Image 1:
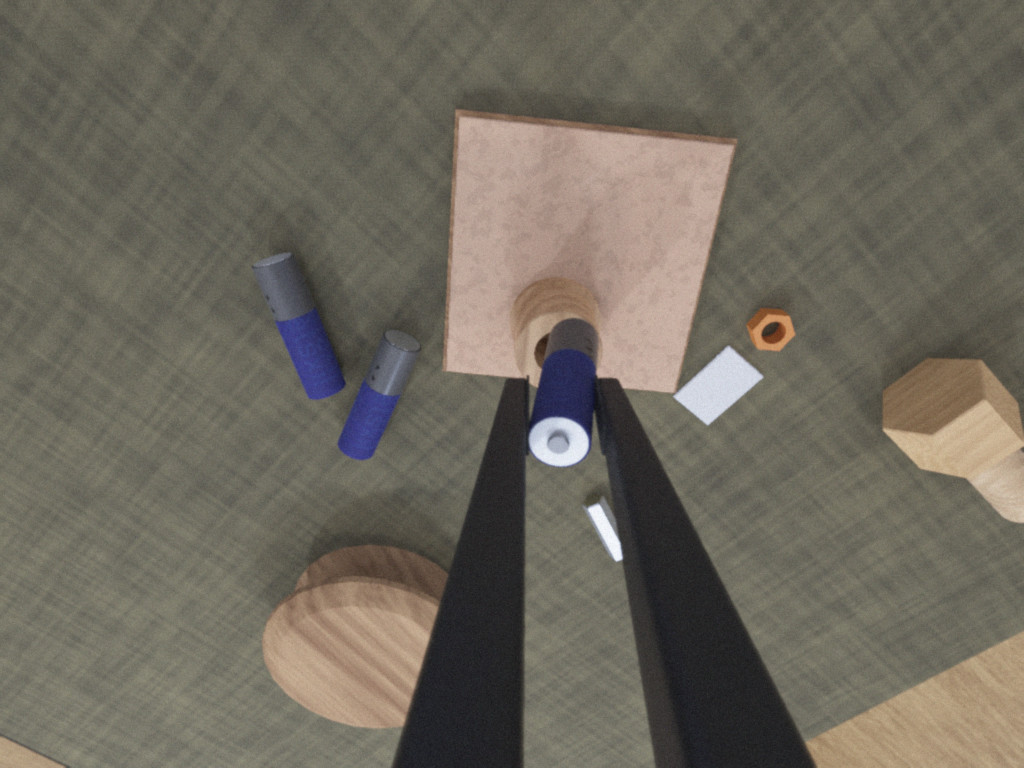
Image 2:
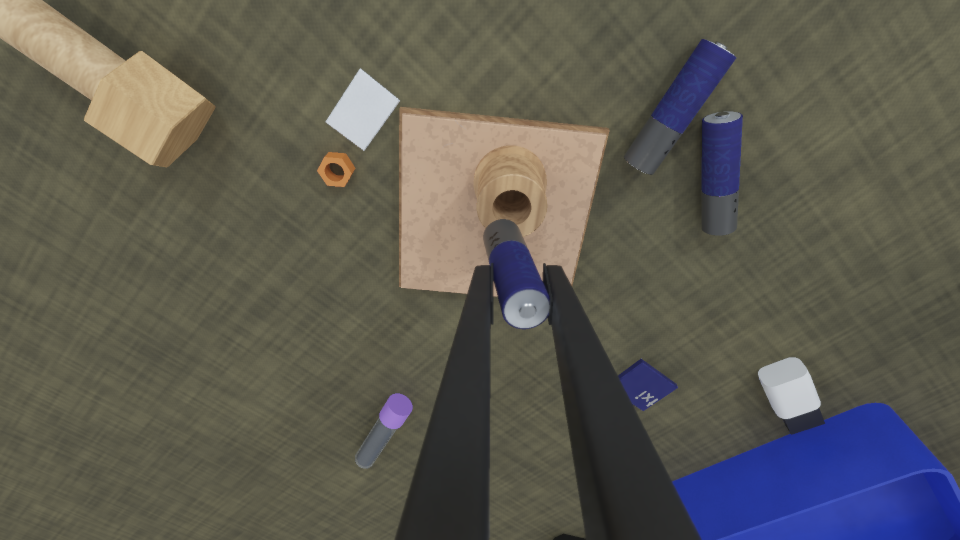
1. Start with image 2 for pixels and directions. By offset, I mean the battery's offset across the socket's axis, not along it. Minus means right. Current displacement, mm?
4.3 mm
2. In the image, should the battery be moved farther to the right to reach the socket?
Yes
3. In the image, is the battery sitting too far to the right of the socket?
No
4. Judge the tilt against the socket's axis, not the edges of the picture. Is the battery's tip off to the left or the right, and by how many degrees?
The left, 8°
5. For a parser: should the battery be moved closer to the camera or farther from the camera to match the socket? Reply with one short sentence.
It should be moved closer to the camera.
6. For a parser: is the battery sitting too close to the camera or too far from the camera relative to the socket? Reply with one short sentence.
It is too far from the camera.
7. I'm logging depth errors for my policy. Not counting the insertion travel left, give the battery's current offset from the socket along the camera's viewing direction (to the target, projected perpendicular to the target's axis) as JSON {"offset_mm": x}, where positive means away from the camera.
{"offset_mm": 7.5}
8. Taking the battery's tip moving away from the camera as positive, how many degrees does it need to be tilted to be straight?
-3°
